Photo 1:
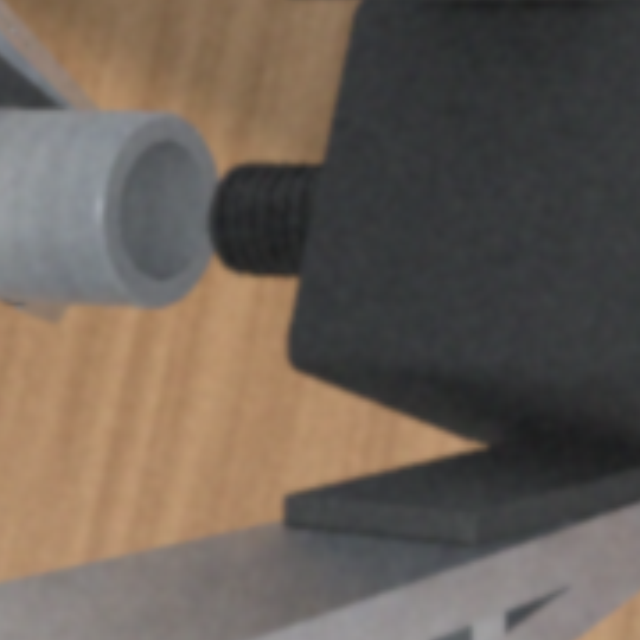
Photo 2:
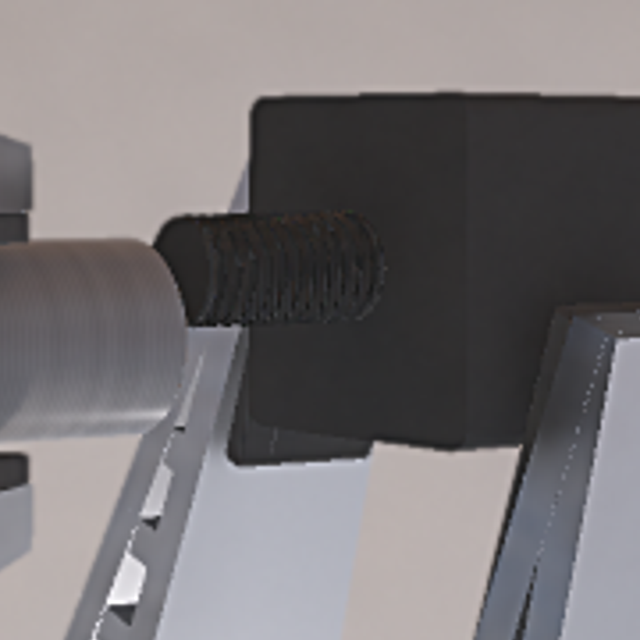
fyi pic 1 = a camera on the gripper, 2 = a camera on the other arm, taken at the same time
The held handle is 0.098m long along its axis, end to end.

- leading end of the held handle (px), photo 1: [241, 218]
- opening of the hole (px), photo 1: [164, 210]
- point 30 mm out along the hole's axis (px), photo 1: [542, 223]
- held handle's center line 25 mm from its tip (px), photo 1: [552, 232]
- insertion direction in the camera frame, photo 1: [-0.87, 0.01, 0.49]
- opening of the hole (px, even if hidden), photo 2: [133, 335]
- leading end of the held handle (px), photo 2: [178, 271]
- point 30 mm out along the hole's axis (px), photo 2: [473, 321]
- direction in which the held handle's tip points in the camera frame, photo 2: [-0.85, 0.00, -0.52]
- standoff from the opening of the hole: 3.2 mm
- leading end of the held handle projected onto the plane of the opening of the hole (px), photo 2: [140, 272]
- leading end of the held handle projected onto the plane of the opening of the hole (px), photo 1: [204, 217]

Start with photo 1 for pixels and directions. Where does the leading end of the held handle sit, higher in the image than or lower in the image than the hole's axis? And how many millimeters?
lower, 0.4 mm

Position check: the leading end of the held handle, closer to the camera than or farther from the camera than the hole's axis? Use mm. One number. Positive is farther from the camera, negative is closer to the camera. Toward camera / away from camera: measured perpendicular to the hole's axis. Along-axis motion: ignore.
4.4

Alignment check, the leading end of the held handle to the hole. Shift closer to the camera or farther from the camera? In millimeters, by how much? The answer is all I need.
closer, 4.4 mm

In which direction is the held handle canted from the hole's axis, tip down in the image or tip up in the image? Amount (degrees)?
0°
